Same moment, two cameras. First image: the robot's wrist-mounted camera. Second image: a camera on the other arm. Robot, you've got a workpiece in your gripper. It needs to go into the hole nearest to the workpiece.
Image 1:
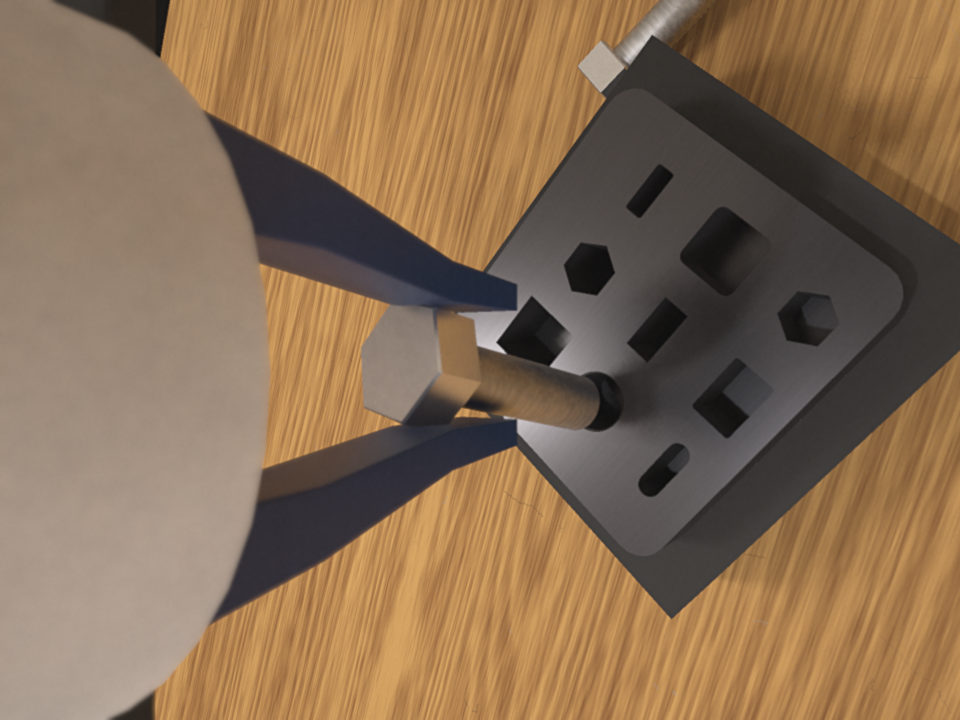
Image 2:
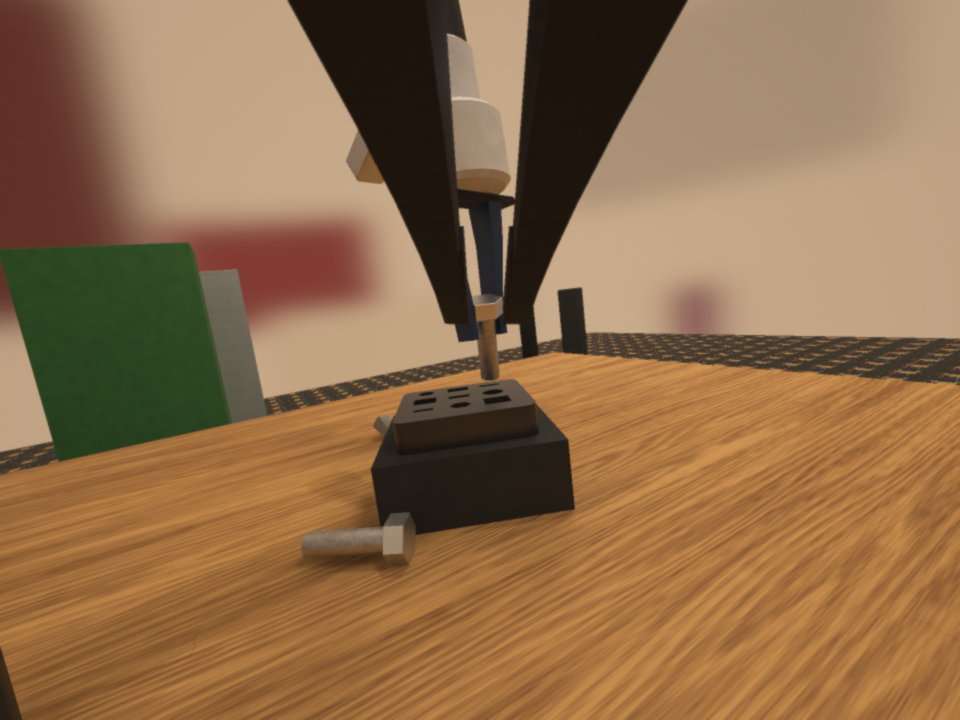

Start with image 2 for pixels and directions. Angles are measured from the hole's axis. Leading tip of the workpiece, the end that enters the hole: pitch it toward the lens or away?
Toward the lens
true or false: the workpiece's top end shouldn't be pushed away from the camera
false
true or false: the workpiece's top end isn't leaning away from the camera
true
